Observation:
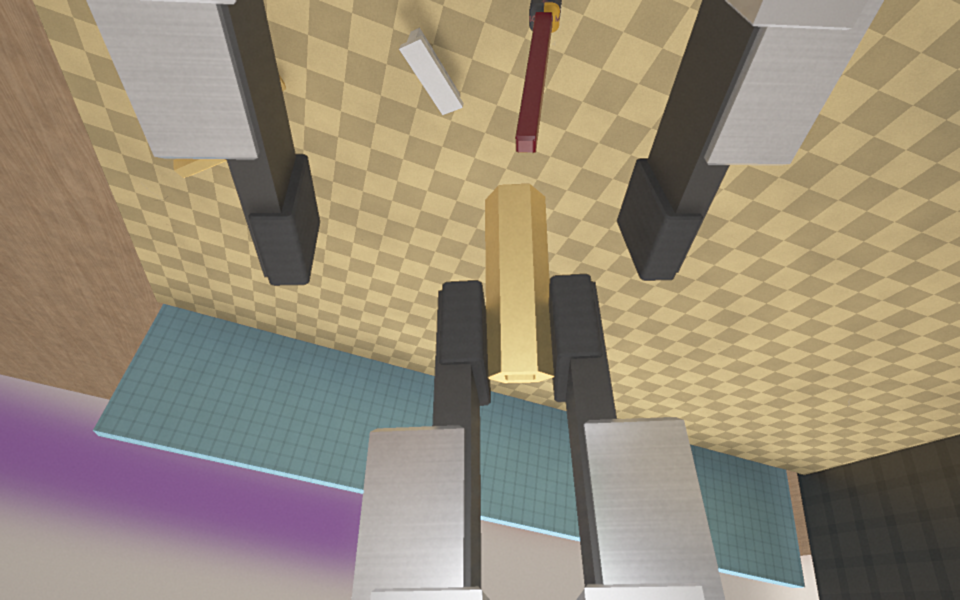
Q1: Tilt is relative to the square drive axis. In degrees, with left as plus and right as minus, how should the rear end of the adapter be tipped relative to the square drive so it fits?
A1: +9°
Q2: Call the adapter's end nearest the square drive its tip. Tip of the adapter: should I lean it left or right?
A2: Right.
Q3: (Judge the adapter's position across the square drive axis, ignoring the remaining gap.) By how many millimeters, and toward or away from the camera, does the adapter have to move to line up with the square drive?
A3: 13.3 mm away from the camera.
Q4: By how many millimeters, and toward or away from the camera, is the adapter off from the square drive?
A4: 13.3 mm toward the camera.
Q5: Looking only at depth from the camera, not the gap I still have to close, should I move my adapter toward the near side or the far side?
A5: Toward the far side.
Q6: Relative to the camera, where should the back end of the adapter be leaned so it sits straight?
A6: Toward the camera
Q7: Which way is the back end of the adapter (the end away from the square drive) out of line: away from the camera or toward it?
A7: Away from the camera
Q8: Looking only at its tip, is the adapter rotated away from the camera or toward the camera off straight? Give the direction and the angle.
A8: Toward the camera, 14°
